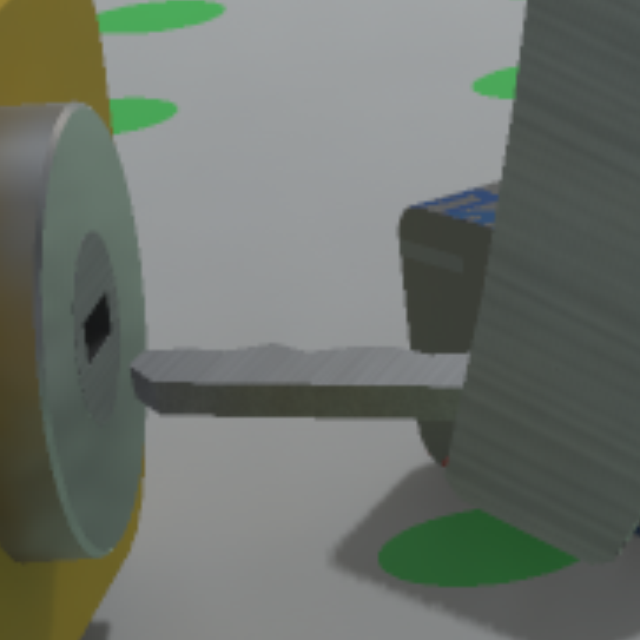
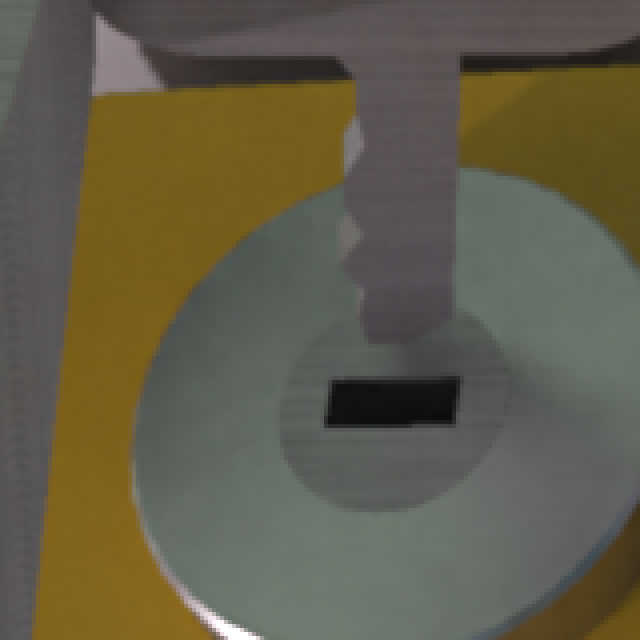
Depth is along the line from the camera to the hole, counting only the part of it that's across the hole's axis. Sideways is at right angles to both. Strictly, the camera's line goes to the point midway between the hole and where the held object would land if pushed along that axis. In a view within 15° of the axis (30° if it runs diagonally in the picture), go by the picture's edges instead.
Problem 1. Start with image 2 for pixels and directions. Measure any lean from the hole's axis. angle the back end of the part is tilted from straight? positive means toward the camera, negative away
+10.7°
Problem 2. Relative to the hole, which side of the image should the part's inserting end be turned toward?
Right
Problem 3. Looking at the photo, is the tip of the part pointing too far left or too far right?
It's pointing too far left.
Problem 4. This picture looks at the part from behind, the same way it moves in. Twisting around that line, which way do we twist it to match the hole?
Clockwise.
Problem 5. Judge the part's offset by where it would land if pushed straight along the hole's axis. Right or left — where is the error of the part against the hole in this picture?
Right
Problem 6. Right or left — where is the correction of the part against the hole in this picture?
Left
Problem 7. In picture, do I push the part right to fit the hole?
No
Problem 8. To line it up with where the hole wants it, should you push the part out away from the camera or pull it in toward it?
Pull in
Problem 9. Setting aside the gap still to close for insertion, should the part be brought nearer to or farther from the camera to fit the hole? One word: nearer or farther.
nearer
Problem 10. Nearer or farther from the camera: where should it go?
nearer
